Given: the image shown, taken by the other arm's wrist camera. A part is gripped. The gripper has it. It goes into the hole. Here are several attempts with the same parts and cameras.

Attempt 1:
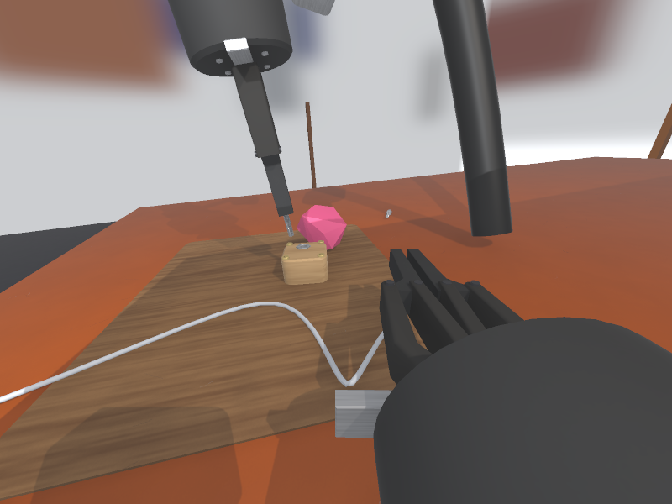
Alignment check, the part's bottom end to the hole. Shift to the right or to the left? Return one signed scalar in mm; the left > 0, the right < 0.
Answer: -11.1

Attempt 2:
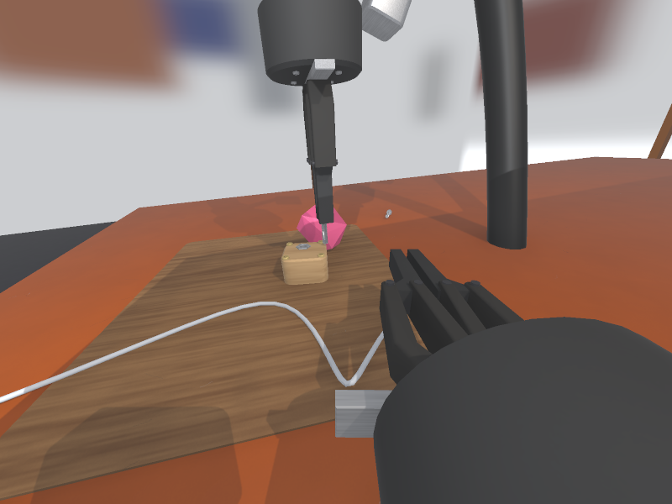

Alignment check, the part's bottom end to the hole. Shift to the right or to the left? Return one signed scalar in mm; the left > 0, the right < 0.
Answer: +24.5
